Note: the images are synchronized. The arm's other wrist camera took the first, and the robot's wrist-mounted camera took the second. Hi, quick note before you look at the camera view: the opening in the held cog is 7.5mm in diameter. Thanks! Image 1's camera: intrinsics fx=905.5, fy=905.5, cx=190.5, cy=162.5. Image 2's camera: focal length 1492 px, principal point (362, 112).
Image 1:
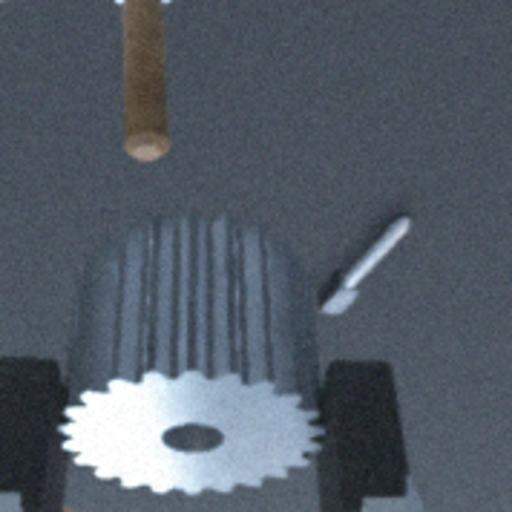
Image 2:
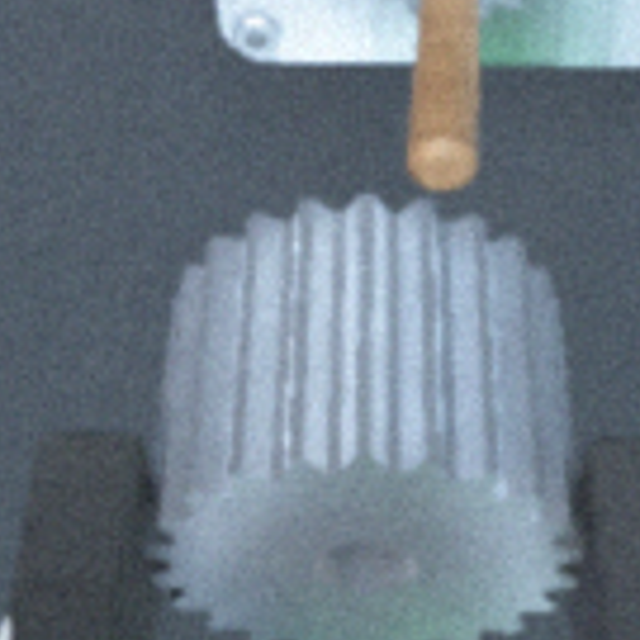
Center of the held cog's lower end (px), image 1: (193, 286)
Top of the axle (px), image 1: (147, 153)
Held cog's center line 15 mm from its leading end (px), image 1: (192, 390)
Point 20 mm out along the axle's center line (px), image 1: (151, 278)
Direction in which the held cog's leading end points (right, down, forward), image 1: [0.01, -0.73, 0.68]
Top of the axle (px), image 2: (441, 174)
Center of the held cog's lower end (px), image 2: (366, 317)
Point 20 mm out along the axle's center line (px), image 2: (434, 339)
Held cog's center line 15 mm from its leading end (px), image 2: (364, 488)
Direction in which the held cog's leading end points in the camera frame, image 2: [0.01, -0.73, 0.68]
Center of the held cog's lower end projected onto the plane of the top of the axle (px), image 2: (381, 152)
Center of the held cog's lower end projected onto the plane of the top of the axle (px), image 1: (185, 160)

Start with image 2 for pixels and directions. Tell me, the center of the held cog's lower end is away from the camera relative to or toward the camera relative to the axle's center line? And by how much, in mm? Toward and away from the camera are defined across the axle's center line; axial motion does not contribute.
2 mm toward

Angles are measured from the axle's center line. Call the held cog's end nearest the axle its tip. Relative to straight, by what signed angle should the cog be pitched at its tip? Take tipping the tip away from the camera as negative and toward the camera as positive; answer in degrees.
-8°

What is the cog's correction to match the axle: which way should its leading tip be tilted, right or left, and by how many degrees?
Right, 4 degrees

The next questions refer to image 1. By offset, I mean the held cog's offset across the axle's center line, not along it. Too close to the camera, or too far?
Too far.

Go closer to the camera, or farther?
Closer.
